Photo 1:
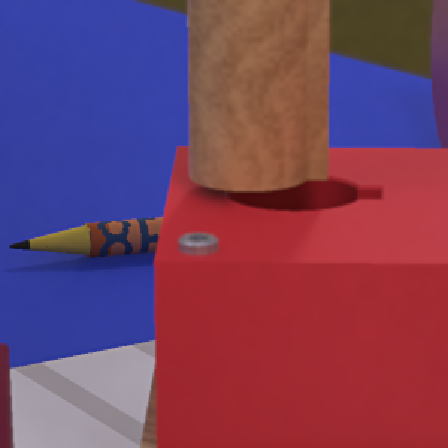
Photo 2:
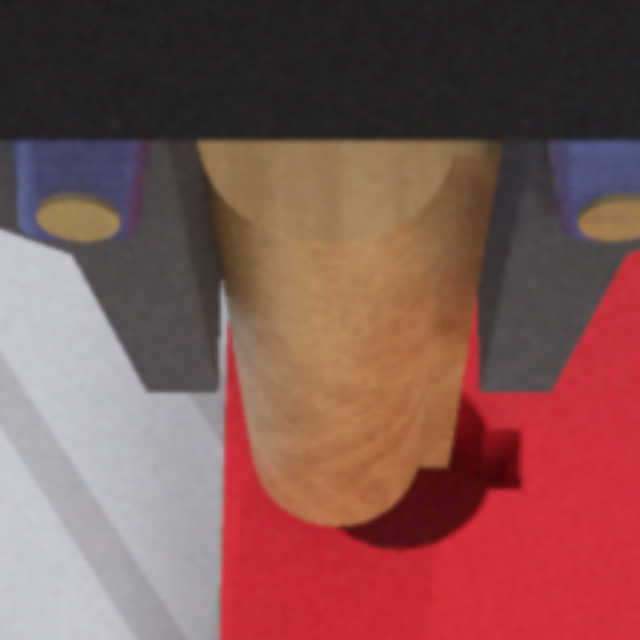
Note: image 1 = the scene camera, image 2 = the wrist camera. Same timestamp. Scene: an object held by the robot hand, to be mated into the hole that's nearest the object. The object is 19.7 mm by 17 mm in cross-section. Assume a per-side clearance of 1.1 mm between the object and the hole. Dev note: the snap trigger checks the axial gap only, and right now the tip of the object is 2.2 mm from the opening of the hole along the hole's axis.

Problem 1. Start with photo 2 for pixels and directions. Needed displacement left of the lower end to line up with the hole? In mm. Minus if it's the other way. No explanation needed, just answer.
-6
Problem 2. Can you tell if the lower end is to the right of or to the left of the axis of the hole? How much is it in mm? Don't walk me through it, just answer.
6 mm left
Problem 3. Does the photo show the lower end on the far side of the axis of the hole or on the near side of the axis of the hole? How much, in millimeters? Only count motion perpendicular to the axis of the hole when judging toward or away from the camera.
0 mm
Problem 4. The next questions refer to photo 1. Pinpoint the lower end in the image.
[249, 175]
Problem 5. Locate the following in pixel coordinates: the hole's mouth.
[294, 191]
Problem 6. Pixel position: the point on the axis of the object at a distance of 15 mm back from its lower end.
[248, 71]
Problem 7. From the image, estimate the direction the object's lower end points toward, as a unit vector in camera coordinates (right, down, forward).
[0.00, 0.94, 0.35]
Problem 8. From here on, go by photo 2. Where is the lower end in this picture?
[336, 445]
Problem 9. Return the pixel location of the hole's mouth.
[399, 457]
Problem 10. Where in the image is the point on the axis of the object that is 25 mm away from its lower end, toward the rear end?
[333, 343]
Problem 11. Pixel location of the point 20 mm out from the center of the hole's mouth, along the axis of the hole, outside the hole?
[406, 381]
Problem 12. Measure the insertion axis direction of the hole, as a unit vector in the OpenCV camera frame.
[0.00, 0.28, 0.96]
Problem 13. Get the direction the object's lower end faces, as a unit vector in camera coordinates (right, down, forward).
[0.00, 0.29, 0.96]
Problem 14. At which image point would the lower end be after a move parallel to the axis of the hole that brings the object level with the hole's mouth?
[336, 453]
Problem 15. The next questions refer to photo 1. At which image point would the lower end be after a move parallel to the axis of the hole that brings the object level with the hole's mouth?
[249, 190]
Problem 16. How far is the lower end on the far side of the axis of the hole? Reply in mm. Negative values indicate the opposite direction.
1
